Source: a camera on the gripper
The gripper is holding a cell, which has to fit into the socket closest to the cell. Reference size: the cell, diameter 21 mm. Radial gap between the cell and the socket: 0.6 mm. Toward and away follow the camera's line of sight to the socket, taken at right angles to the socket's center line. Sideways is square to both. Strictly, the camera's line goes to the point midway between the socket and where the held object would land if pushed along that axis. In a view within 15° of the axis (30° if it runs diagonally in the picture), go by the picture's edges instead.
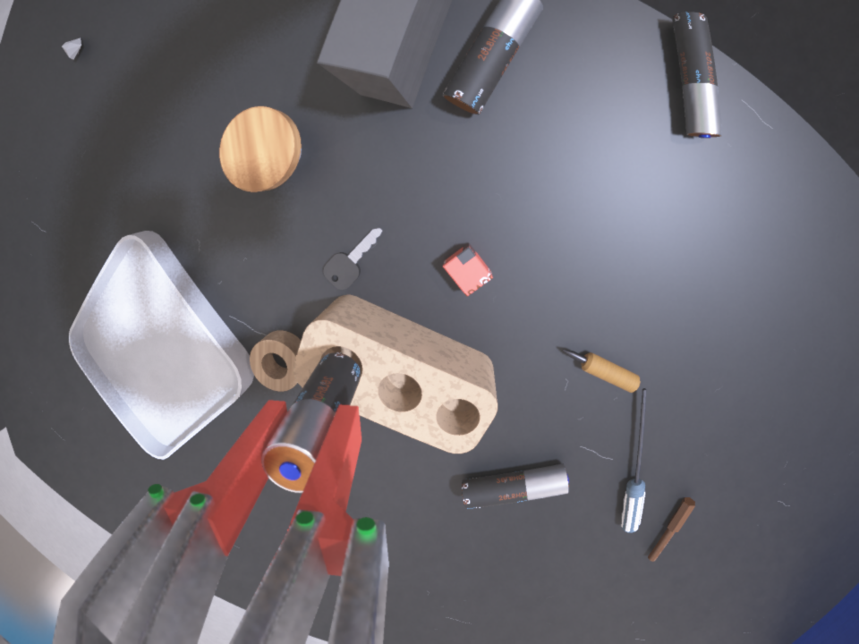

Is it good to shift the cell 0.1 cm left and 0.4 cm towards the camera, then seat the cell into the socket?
Not yet. That move goes the wrong way. Tilt the cell's rear end 3° left, pivoting on its tip. Shift the cell 0.1 cm left and 0.4 cm away from the camera. Then slide it straight in.
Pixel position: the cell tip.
[338, 372]
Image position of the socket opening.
[341, 366]
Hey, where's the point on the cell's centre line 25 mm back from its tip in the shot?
[325, 400]
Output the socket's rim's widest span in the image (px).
45
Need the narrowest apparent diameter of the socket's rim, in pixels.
38
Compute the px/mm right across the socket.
2.0
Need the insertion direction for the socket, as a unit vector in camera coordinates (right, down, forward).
[0.09, -0.34, 0.94]
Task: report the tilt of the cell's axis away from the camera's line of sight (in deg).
31
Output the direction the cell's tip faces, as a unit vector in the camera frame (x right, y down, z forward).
[0.03, -0.34, 0.94]
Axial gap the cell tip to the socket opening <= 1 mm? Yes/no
no
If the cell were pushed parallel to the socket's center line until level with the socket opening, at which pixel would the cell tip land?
[345, 362]
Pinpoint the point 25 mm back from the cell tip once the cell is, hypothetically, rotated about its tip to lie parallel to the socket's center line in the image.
[321, 399]
